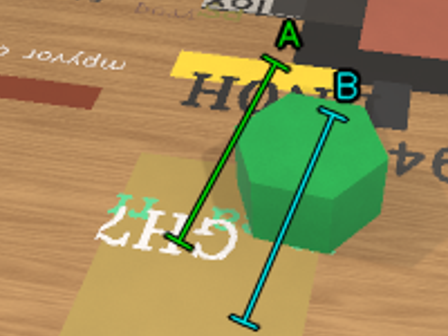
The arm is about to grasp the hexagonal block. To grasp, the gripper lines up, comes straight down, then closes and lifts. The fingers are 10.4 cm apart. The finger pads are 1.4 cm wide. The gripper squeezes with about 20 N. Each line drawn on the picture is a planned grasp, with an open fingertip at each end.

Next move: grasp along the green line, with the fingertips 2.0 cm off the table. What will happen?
A finger catches its edge, and pushes it aside.
